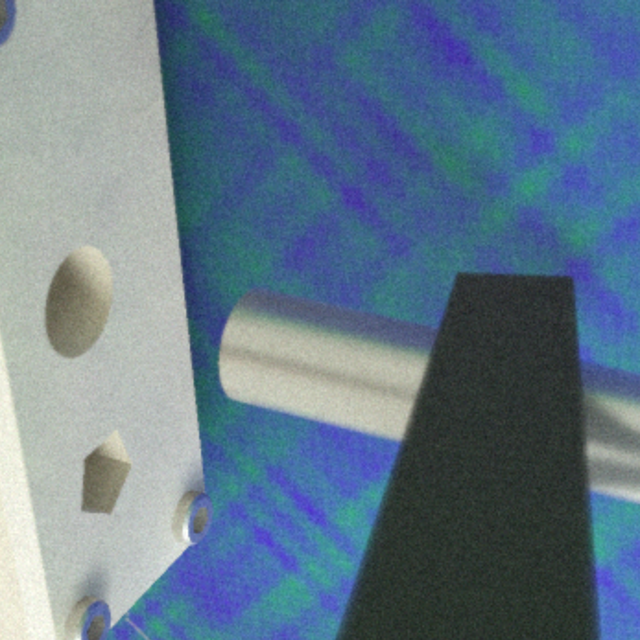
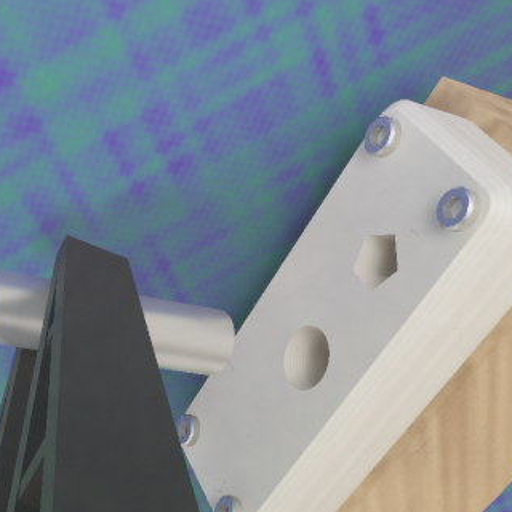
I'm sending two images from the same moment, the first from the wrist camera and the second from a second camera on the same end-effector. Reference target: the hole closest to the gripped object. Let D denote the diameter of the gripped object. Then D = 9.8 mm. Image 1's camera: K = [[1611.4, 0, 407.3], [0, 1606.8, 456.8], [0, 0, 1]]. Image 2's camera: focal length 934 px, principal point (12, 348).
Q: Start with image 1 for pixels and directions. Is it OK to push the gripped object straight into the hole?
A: Yes. It's lined up and straight, so guide it straight in.
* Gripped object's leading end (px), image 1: (249, 344)
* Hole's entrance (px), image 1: (79, 302)
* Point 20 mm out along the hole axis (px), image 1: (277, 350)
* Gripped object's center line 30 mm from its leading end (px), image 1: (583, 425)
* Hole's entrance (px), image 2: (305, 357)
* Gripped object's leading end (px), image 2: (213, 342)
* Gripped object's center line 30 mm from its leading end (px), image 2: (29, 312)
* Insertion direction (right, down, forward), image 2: [0.91, 0.13, 0.40]
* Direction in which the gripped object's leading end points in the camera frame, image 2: [0.91, 0.13, 0.40]
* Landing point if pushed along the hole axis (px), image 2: (306, 357)
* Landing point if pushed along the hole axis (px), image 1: (79, 303)
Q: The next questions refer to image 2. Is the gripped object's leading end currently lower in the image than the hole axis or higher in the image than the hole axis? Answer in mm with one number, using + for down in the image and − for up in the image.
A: 0
